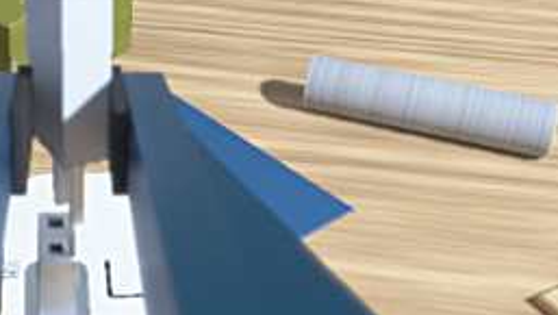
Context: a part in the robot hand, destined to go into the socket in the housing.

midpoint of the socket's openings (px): x=56, y=233
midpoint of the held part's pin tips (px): x=68, y=211
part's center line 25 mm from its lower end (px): x=67, y=33
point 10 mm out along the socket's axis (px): x=55, y=172
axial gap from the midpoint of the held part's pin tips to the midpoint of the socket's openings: 3.7 mm
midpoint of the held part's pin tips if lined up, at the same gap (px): x=56, y=211
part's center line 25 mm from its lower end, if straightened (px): x=68, y=42
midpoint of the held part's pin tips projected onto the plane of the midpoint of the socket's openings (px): x=68, y=234

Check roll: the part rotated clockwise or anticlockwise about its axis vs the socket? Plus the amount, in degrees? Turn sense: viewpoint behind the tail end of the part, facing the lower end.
anticlockwise, 23.3 degrees

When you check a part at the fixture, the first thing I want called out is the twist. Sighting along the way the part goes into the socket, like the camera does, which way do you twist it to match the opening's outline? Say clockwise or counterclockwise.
clockwise

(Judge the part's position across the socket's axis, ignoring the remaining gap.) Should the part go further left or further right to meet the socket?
left

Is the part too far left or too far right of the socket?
right

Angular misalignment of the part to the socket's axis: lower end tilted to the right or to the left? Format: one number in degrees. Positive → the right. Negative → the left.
0.2

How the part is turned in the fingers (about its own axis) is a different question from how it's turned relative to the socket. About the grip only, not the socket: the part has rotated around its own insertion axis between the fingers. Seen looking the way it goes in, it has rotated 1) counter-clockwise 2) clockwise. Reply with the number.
1

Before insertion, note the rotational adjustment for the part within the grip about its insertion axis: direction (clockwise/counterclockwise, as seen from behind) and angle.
Clockwise, 24.7°

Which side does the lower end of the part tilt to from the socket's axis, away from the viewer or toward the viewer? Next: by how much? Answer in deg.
toward, 5.8 degrees

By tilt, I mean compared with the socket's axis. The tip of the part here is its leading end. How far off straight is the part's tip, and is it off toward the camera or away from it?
5.8°, toward the camera
